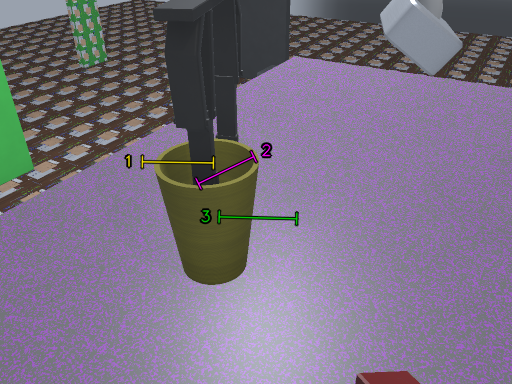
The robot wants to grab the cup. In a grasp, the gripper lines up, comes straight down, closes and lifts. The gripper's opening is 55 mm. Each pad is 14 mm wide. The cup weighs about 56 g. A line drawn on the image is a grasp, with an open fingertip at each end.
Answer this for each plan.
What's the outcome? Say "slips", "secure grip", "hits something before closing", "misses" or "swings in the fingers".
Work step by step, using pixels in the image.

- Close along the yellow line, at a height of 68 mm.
Open fingertips: (142, 161) and (213, 162)
Way in: a finger hits the cup at (219, 139).
Answer: hits something before closing
